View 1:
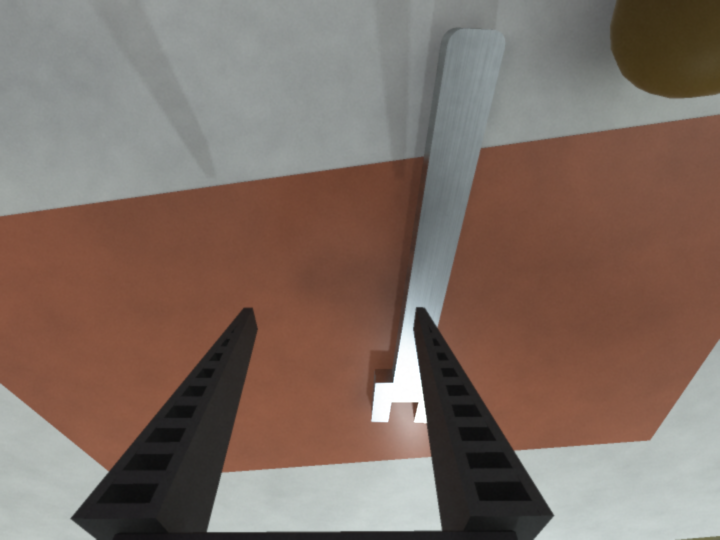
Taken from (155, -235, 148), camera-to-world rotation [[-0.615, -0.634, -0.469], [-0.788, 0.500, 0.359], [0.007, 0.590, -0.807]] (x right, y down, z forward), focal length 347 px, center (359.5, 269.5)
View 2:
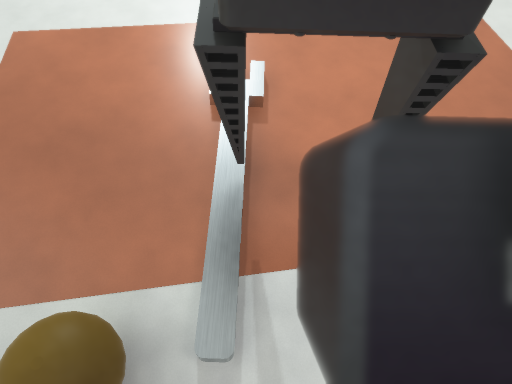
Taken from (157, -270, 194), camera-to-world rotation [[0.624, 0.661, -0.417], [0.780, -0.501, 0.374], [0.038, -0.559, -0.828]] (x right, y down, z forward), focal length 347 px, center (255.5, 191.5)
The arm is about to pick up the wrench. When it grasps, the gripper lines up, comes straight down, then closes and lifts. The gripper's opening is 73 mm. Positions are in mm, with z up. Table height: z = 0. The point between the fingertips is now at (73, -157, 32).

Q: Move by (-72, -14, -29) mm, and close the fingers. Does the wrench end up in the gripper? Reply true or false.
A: true
